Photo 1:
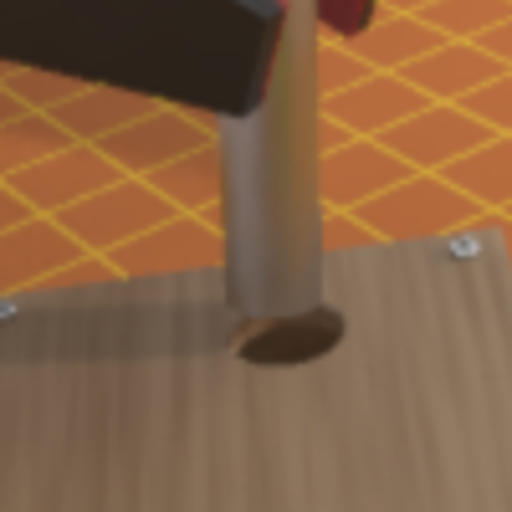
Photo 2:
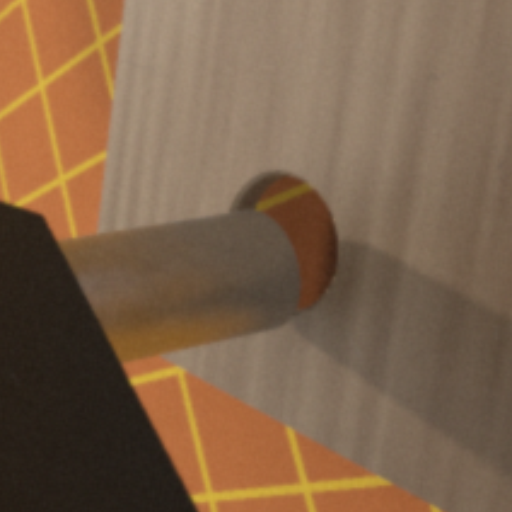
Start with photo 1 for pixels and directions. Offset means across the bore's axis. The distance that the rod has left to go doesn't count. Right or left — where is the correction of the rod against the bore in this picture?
Right
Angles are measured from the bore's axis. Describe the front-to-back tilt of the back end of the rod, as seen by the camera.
Leaning away from the camera
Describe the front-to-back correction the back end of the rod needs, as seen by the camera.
Leaning toward the camera
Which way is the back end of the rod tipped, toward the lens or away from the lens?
Away from the lens
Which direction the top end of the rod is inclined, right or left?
It is inclined to the right.
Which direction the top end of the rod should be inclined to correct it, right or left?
It should be inclined to the left.
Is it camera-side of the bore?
No.
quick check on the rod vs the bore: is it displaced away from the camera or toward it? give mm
away from the camera, 2.4 mm
